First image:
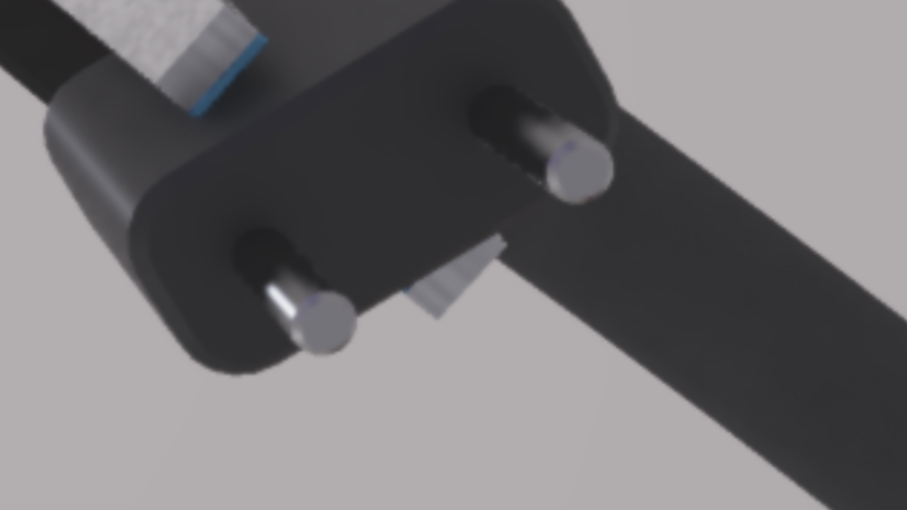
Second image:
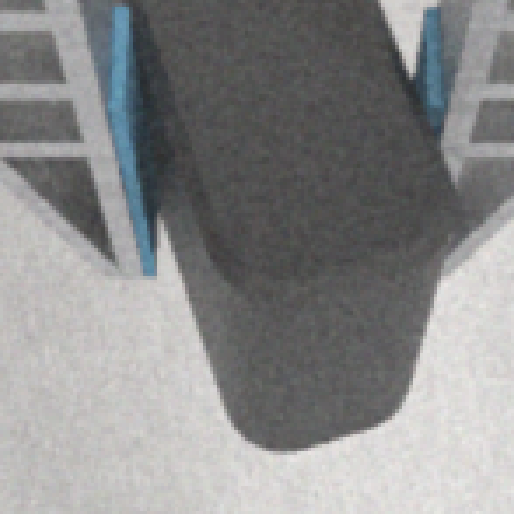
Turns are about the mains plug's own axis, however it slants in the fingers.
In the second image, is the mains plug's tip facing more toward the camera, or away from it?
Away
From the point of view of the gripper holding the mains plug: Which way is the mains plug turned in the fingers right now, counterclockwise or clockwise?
Counterclockwise
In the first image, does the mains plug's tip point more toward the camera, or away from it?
Toward
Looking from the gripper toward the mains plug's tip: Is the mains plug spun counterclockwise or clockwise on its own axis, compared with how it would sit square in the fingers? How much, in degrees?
18° counterclockwise
